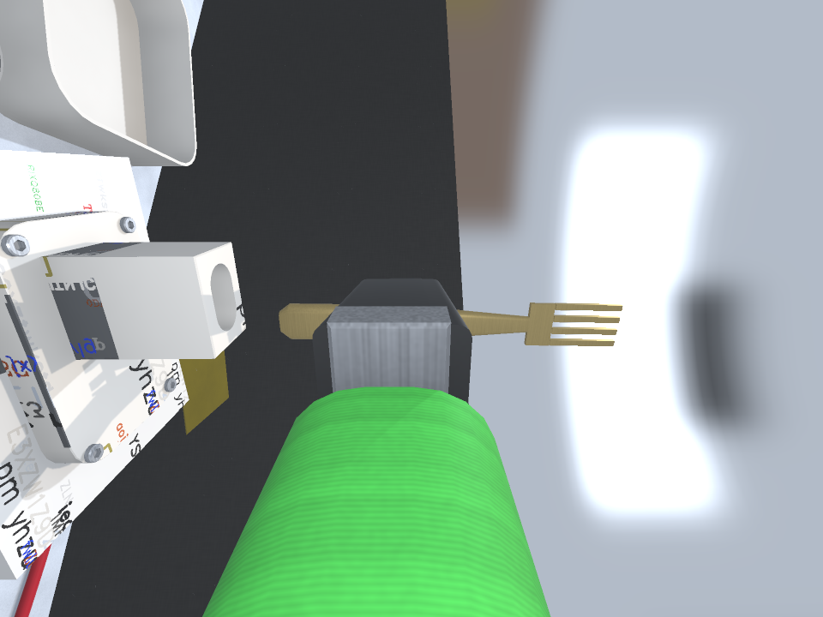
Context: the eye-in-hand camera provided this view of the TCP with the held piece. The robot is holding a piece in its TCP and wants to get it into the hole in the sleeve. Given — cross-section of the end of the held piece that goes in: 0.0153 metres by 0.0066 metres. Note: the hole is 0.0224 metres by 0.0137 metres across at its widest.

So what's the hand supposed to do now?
Shift the piece 9 mm toward the top of the picture and 31 mm to the near side. Then push it straight in.

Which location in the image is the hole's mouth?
(224, 297)

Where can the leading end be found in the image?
(281, 321)

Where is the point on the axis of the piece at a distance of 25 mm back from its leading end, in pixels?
(342, 322)

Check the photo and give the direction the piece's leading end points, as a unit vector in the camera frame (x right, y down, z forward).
[-1.00, -0.01, -0.02]

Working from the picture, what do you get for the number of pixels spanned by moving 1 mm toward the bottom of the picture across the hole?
3.1

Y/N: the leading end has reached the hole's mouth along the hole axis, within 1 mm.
no

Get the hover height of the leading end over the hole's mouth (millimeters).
8 mm

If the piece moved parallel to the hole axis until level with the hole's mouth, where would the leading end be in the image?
(262, 321)
